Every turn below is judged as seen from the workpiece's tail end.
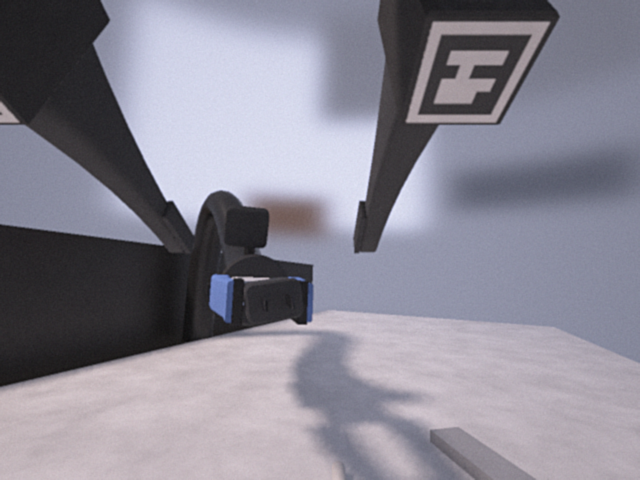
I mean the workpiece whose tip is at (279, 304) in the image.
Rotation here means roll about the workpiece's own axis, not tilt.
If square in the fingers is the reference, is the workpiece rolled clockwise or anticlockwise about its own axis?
clockwise
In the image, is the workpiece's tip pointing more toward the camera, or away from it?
toward
